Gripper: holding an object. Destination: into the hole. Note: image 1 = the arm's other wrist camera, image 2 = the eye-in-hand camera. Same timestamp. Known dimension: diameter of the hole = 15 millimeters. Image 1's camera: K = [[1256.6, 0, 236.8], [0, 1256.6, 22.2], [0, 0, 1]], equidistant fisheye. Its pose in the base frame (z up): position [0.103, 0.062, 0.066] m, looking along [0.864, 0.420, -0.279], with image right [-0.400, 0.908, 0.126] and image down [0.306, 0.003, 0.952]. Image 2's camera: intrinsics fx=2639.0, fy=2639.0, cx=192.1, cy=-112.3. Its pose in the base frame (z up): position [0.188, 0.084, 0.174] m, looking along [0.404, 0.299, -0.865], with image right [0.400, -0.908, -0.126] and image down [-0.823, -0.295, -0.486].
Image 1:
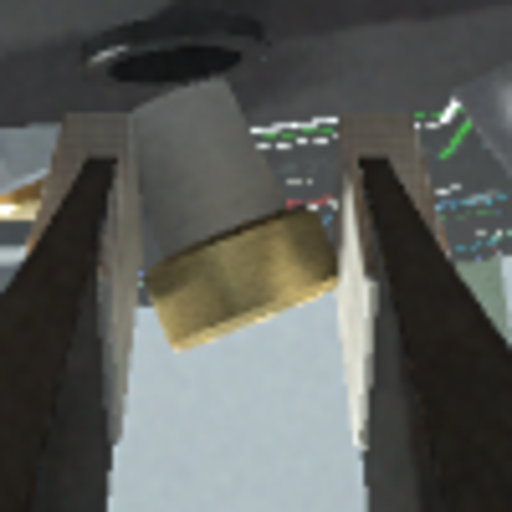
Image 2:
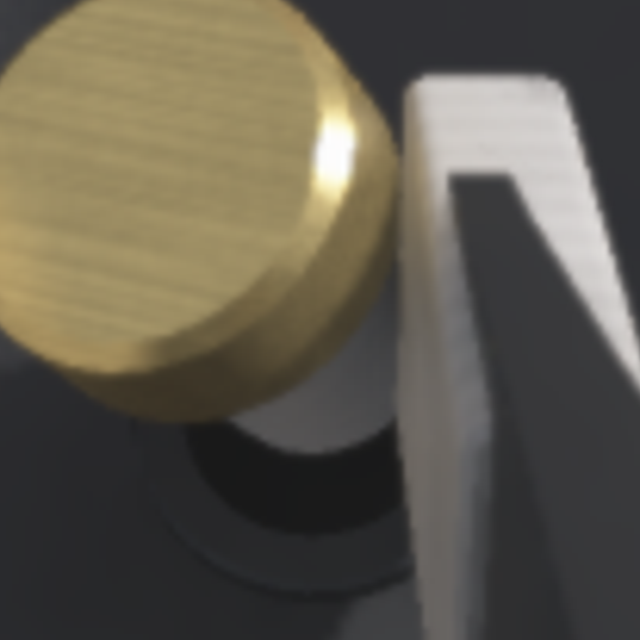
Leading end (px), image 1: (172, 104)
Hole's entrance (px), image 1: (175, 65)
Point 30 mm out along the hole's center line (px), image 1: (208, 339)
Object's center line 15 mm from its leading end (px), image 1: (223, 229)
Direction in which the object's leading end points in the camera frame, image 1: [-0.38, -0.89, 0.24]
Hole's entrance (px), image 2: (314, 403)
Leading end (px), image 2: (322, 337)
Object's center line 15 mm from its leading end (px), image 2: (221, 238)
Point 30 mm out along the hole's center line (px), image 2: (258, 196)
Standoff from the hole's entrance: 4 mm
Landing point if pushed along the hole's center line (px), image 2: (328, 359)
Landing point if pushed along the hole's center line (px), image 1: (168, 72)
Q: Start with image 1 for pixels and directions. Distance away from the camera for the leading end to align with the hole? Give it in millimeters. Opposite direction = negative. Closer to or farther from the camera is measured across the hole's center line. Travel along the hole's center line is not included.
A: -3
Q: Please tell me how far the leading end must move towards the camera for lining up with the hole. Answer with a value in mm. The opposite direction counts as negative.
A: 3
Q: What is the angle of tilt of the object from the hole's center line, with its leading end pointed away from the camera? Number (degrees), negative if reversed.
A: -1
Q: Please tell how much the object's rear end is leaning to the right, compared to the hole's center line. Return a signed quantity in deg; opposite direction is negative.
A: 15
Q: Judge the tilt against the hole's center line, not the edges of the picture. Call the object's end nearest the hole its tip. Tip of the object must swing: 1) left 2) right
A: 2
